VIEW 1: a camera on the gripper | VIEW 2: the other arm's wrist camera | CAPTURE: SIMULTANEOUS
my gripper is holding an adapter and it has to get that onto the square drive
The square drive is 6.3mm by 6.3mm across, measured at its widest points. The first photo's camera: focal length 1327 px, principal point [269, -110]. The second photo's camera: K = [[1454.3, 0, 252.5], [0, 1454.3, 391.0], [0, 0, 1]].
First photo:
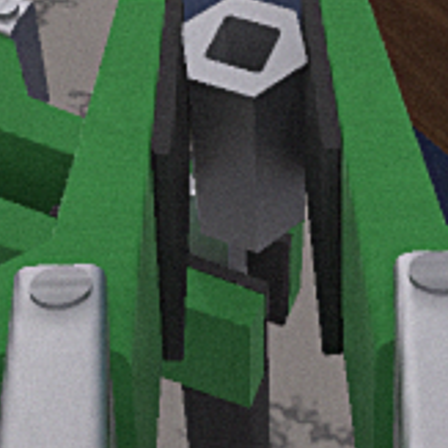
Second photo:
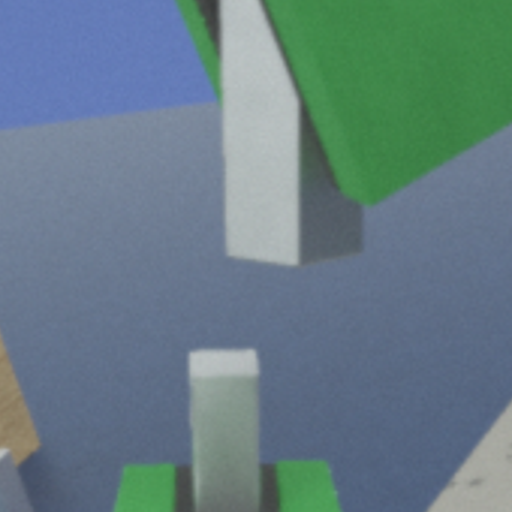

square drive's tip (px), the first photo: [213, 180]
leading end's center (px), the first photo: [248, 202]
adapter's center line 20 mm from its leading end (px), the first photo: [245, 101]
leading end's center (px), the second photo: [292, 245]
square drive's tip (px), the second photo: [223, 362]
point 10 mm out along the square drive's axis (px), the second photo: [221, 261]
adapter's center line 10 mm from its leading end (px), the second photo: [292, 144]
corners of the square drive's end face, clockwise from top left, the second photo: [189, 351], [255, 349], [258, 374], [190, 376]
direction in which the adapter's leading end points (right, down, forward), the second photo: [0.01, 0.92, 0.39]
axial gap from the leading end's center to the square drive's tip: 0.90 cm
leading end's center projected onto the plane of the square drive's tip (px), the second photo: [292, 331]
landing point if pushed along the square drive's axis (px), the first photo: [249, 241]
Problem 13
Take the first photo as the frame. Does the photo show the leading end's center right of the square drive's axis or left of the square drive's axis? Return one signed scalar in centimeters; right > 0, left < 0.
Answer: 0.44
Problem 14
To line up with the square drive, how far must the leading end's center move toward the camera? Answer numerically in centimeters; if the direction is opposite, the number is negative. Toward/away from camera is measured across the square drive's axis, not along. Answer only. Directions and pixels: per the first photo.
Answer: -0.98
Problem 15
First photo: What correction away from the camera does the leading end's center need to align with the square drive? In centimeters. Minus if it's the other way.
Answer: 0.98
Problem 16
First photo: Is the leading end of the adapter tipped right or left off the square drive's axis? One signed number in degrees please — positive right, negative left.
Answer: 0.1
